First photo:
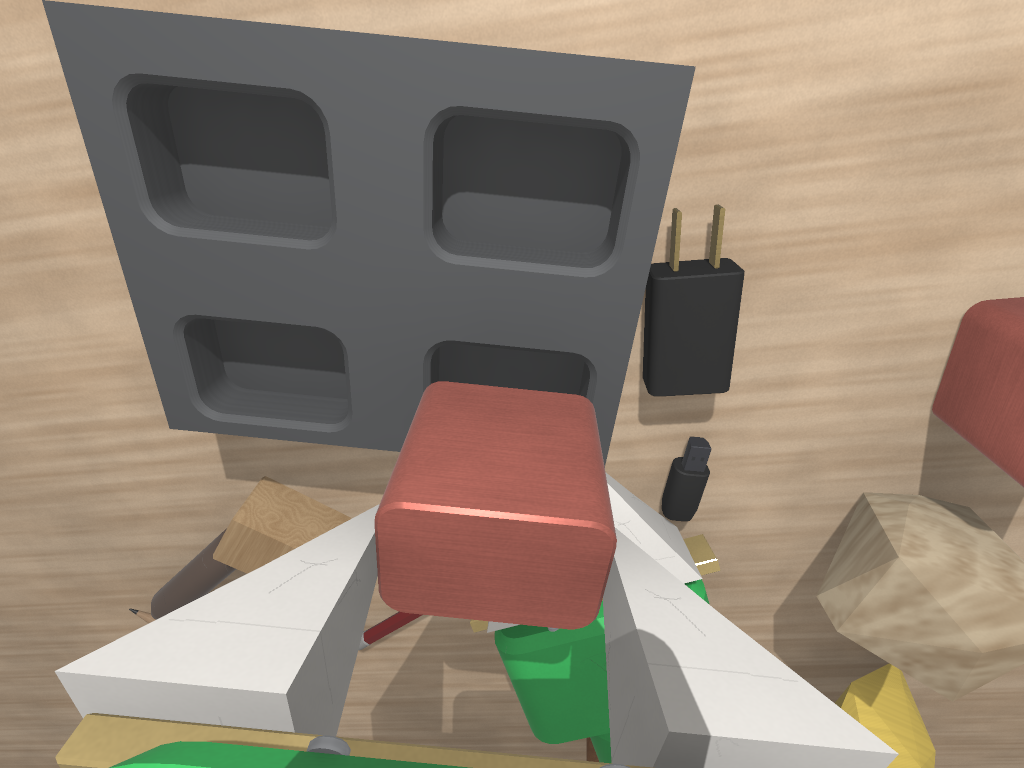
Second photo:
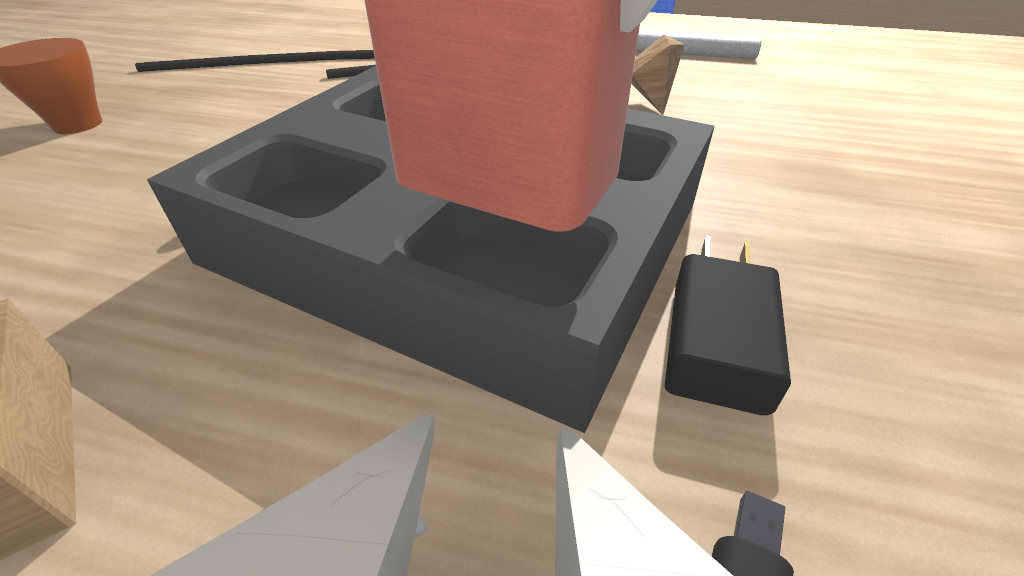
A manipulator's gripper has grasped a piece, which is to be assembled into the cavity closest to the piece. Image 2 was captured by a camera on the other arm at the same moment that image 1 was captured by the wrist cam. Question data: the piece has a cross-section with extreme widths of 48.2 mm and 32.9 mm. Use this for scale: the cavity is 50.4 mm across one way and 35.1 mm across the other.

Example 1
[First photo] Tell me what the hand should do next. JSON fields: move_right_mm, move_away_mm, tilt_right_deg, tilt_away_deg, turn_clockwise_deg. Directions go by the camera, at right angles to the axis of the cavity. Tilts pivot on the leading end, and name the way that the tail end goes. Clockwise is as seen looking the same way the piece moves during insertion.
{"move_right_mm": -0.6, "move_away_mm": -0.1, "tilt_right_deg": 0, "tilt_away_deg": 0, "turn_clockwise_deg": 0}

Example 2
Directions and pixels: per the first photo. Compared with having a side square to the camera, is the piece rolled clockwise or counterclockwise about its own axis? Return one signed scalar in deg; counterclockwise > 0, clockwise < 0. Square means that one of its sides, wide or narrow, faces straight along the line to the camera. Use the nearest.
0
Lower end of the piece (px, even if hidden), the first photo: (505, 435)
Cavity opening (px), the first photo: (507, 401)
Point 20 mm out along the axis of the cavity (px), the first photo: (503, 437)
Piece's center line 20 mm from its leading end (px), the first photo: (501, 480)
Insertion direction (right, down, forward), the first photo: [0.05, -0.49, 0.87]
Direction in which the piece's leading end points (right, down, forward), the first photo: [0.05, -0.49, 0.87]
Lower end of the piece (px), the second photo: (507, 176)
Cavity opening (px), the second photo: (506, 237)
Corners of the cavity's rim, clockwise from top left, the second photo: (390, 246), (461, 184), (617, 228), (567, 308)
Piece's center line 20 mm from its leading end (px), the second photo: (506, 95)
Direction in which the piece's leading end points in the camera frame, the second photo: [0.01, 0.74, 0.67]
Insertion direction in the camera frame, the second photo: [0.01, 0.74, 0.67]
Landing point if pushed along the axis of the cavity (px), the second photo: (508, 238)
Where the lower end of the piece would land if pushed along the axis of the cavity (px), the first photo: (509, 401)
